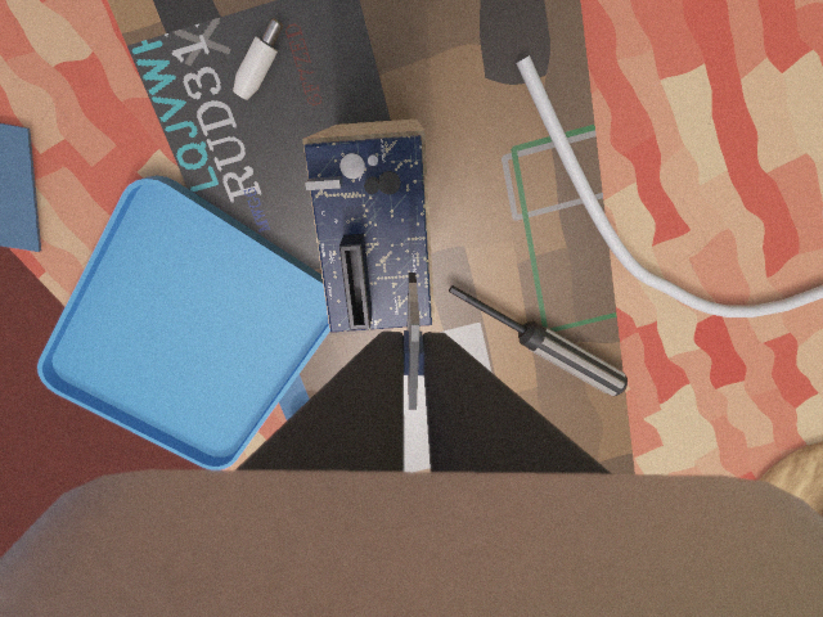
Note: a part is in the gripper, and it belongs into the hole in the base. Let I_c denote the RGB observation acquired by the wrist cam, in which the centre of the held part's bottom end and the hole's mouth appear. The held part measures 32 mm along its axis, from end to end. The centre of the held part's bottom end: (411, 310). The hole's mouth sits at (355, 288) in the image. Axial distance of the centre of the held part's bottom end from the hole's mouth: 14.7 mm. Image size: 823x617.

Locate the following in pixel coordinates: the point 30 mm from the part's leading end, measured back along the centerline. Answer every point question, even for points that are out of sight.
(413, 364)
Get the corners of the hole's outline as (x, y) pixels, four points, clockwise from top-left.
(344, 250), (356, 249), (365, 324), (353, 325)
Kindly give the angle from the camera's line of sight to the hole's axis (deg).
20.9°
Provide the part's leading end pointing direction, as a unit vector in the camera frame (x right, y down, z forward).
[-0.02, -0.43, 0.90]
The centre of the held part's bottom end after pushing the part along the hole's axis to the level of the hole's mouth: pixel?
(410, 292)
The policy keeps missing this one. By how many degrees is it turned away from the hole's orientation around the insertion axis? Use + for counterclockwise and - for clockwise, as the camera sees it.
-5.3°
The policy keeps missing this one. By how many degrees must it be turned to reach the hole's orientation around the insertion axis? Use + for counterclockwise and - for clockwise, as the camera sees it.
5.3°
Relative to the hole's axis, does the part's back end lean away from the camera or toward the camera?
Away
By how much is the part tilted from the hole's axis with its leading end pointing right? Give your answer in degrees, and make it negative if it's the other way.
-0.5
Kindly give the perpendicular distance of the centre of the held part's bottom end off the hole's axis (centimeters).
1.76 cm
